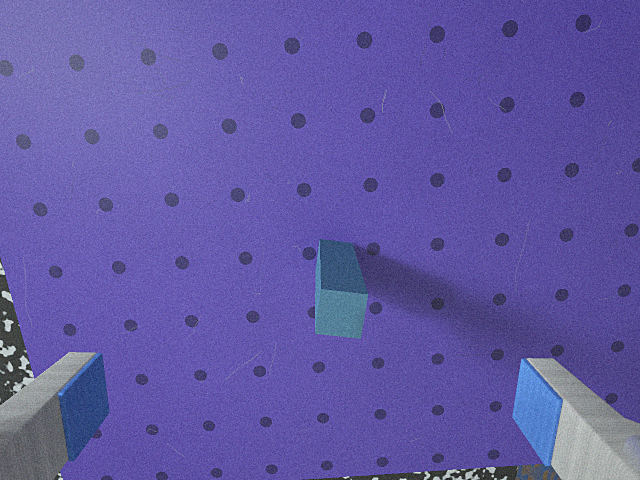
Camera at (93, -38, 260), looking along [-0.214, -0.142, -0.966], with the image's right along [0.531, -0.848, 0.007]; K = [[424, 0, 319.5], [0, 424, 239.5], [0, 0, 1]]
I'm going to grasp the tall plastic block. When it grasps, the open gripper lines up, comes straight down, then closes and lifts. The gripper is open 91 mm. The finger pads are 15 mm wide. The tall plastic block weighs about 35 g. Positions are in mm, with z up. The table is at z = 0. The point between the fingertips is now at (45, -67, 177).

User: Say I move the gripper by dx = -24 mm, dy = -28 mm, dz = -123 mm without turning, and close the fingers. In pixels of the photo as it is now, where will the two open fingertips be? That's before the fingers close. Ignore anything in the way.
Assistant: (249, 305) and (423, 307)

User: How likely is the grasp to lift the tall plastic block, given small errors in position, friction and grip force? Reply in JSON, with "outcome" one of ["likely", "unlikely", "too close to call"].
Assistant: {"outcome": "likely"}

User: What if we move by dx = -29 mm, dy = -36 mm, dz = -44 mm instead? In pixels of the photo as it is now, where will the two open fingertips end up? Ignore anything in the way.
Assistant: (225, 420) and (486, 423)

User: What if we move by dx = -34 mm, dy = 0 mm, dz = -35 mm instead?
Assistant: (114, 398) and (399, 401)
